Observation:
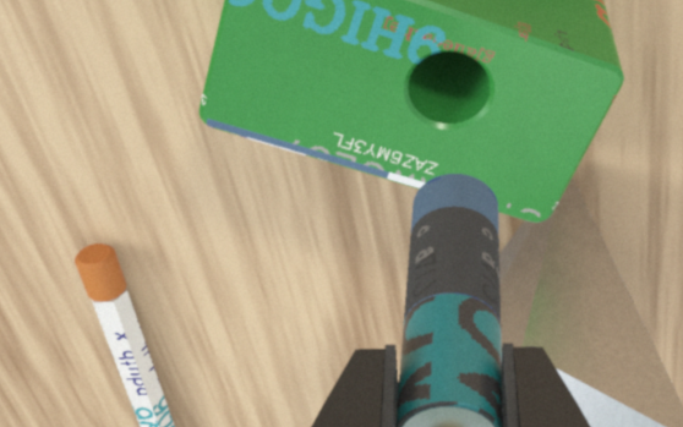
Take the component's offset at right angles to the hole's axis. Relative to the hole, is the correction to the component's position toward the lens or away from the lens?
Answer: Toward the lens
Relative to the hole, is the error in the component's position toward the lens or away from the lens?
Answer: Away from the lens
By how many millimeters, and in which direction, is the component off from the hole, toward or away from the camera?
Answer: 0.8 mm away from the camera
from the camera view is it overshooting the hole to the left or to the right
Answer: to the right
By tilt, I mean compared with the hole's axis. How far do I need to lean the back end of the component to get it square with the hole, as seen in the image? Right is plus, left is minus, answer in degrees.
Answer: 1.8°
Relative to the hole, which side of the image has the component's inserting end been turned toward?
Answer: Right
